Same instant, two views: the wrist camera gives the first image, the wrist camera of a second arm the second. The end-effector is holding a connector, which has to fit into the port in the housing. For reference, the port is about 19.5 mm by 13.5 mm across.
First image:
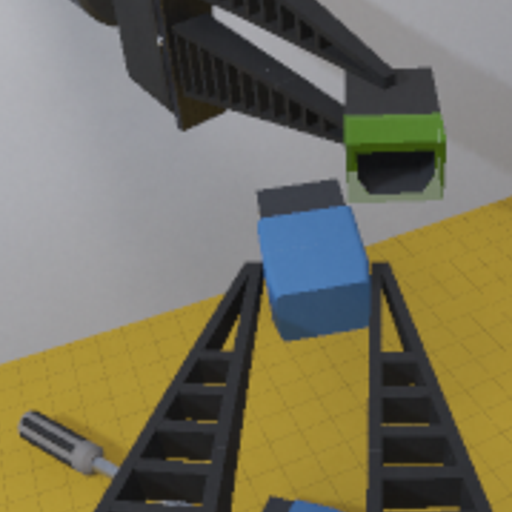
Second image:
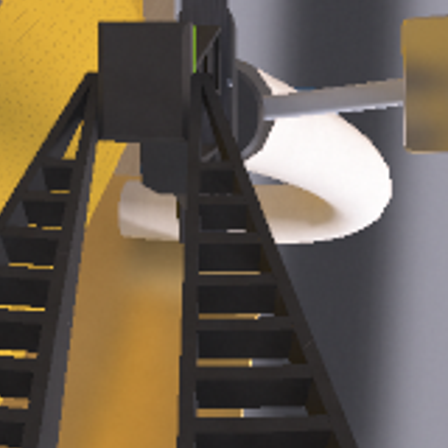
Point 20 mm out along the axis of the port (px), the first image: x=401, y=226
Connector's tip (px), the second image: x=164, y=162
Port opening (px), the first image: x=395, y=173
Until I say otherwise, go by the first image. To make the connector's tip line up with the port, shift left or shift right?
Right
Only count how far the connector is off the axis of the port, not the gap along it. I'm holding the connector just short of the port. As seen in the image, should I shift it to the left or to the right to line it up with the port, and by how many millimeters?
To the right, 23.8 mm
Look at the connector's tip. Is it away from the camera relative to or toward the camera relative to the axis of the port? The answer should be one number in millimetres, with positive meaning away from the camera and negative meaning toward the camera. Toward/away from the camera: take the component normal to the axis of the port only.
-0.5
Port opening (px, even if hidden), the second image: x=157, y=76
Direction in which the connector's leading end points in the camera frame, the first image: [-0.24, -0.59, 0.77]
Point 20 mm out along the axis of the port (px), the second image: x=163, y=74
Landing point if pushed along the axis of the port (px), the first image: x=301, y=173
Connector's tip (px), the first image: x=299, y=205
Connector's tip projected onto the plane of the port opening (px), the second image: x=161, y=169
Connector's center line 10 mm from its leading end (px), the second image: x=167, y=151
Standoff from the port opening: 12.5 mm
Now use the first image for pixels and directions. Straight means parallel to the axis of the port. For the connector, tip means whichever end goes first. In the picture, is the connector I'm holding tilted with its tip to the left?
Yes
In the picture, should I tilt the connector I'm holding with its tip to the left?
No
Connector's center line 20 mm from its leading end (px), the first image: x=312, y=263
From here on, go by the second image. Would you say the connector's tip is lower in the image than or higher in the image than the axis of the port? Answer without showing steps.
Lower
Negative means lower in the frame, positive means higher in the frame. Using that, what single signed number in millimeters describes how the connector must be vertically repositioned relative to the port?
+23.8 mm
